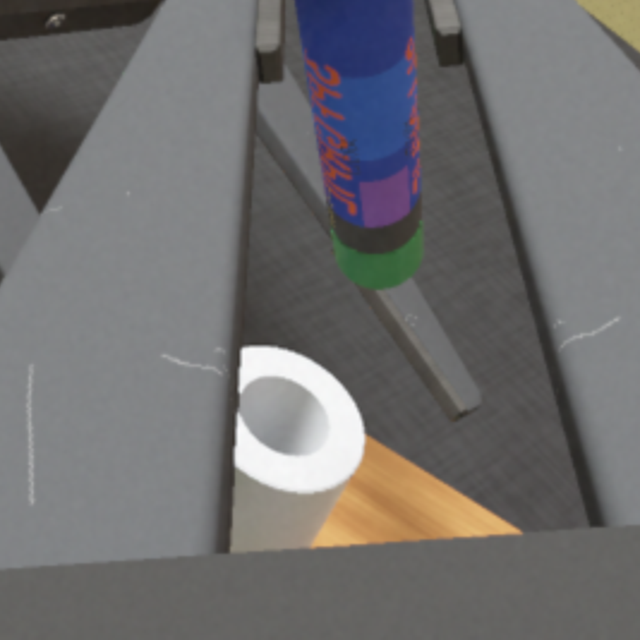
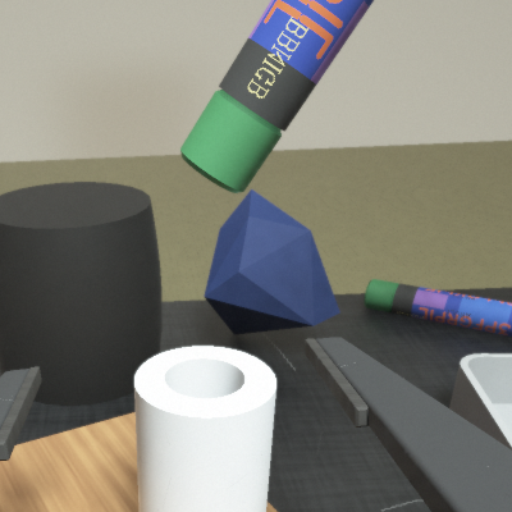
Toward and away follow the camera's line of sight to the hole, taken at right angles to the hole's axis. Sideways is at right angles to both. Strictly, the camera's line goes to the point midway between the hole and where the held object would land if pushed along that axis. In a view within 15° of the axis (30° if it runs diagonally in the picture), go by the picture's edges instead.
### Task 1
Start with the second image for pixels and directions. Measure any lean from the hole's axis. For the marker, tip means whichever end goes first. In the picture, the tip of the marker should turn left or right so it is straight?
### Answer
right
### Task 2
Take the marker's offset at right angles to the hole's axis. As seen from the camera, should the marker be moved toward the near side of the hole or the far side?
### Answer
near
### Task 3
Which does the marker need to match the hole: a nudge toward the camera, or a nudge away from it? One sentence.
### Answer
It needs a nudge toward the camera.
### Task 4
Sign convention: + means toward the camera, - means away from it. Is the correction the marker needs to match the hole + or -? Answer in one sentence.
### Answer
The correction is +.
